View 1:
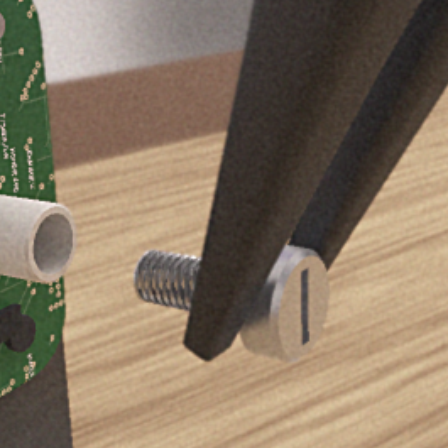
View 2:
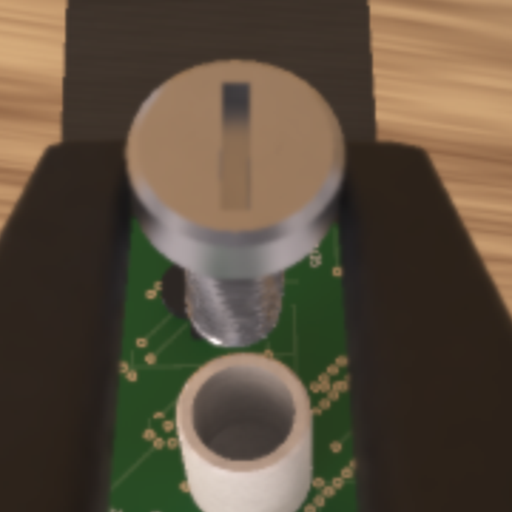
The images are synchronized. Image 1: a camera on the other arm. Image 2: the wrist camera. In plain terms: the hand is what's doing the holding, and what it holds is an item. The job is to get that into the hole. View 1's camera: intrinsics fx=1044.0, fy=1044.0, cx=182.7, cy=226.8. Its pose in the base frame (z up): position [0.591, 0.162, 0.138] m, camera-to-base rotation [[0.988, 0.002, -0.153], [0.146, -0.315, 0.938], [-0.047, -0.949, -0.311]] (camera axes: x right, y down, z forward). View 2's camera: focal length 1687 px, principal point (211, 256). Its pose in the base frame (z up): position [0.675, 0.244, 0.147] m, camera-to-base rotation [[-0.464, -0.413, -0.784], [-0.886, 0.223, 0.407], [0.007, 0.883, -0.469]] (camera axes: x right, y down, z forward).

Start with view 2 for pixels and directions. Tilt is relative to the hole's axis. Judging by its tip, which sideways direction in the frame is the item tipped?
Left

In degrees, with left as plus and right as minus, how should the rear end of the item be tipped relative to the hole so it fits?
+3°

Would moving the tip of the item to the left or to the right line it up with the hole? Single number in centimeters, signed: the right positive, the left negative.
-0.02

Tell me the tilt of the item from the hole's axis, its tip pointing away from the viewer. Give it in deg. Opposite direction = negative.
1

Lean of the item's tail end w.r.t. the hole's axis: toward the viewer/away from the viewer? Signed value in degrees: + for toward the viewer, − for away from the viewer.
1

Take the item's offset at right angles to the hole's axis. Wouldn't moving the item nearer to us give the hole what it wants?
Yes
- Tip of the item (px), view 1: (148, 275)
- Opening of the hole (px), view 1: (53, 243)
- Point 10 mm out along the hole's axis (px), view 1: (105, 253)
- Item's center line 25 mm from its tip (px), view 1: (299, 306)
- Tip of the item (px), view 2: (234, 306)
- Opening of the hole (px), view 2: (243, 412)
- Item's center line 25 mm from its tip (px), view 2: (235, 150)
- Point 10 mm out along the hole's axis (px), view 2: (238, 367)
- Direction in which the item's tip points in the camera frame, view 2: [0.01, 0.46, 0.89]
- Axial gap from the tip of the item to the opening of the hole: 1.75 cm
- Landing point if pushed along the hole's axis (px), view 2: (243, 390)
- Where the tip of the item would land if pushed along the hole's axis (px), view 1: (54, 257)

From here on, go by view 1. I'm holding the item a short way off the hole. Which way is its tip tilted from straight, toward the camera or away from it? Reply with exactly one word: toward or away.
away

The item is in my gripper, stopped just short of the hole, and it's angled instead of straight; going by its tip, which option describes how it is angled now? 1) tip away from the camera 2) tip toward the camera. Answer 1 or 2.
1
